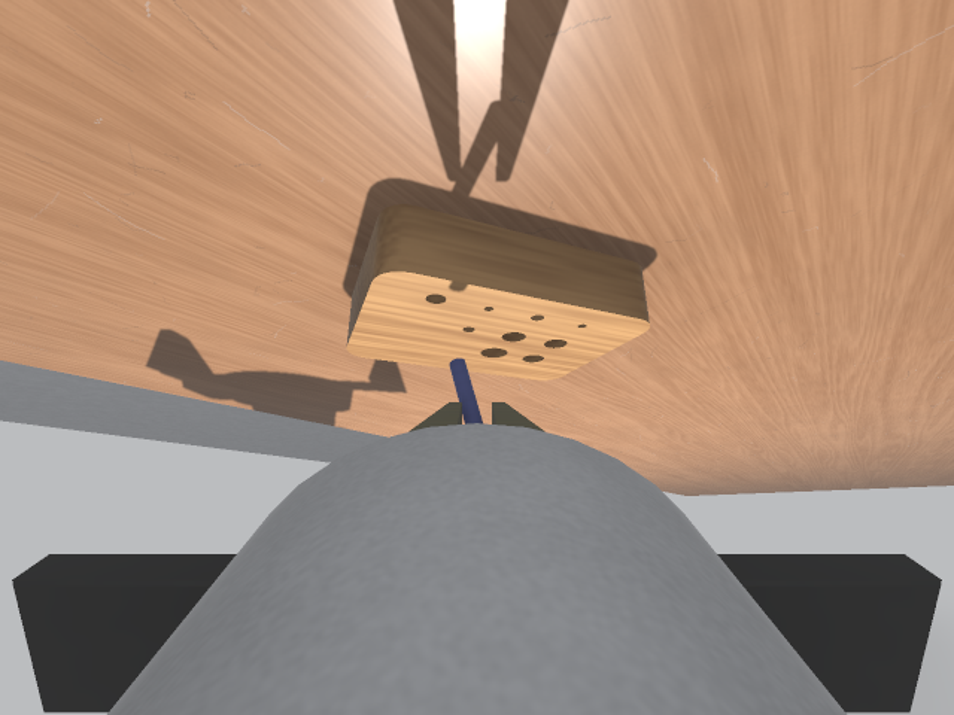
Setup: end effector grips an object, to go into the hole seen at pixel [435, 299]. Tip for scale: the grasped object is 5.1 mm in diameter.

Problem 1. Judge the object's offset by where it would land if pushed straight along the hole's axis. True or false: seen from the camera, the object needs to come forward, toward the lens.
True
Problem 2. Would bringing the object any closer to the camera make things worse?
No
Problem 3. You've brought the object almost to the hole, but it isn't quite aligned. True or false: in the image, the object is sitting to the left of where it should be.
False
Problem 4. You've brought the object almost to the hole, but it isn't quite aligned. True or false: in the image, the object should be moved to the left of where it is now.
True
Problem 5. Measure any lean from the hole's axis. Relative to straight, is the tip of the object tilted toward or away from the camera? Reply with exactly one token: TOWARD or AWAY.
AWAY
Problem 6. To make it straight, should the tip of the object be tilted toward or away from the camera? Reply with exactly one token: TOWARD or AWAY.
TOWARD
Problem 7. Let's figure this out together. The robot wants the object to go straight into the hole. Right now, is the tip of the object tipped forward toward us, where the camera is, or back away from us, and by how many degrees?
Back away from us, 15.7 degrees.
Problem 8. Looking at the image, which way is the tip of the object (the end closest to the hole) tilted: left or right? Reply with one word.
left
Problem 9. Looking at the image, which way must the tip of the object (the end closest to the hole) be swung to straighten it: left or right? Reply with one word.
right
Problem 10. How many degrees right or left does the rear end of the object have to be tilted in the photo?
13.1° left.
